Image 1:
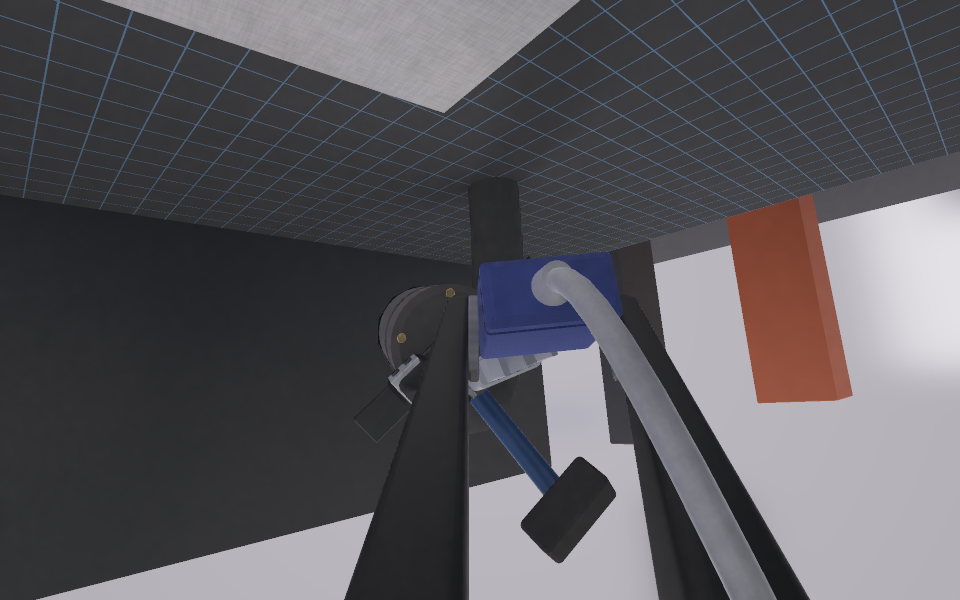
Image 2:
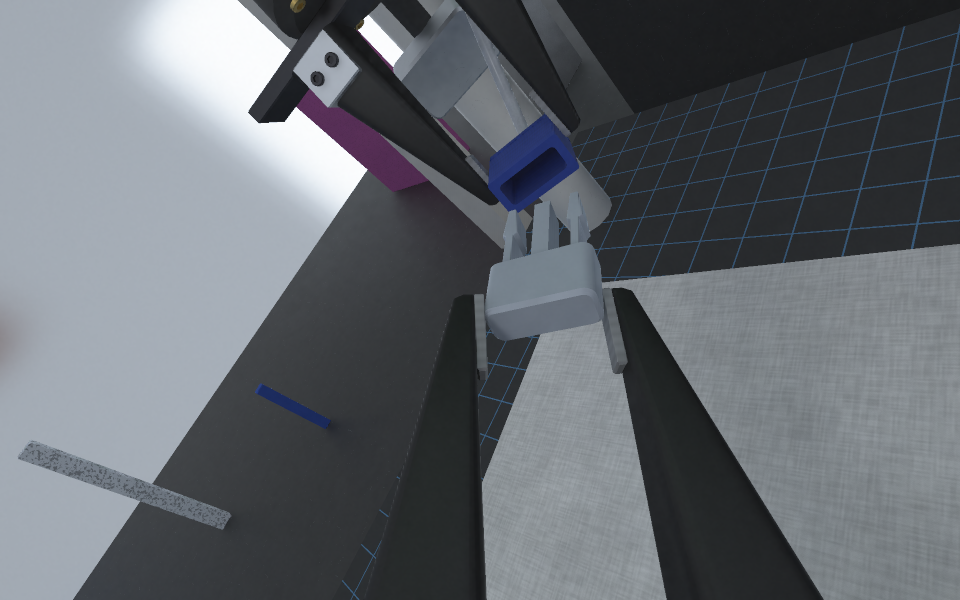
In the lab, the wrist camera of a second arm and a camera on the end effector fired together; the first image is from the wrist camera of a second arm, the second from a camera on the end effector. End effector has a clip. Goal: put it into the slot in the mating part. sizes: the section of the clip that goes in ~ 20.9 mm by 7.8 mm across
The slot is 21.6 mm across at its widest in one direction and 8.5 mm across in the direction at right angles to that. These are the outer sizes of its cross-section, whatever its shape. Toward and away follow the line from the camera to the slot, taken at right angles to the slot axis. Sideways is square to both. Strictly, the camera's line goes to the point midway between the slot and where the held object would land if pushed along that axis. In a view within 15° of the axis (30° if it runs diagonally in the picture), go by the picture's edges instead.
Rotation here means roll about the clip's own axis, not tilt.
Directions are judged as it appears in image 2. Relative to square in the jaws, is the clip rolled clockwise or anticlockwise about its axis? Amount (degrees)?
Anticlockwise, 22 degrees
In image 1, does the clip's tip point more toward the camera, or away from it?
Toward
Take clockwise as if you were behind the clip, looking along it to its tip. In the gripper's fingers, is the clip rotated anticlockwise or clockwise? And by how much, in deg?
Anticlockwise, 22 degrees
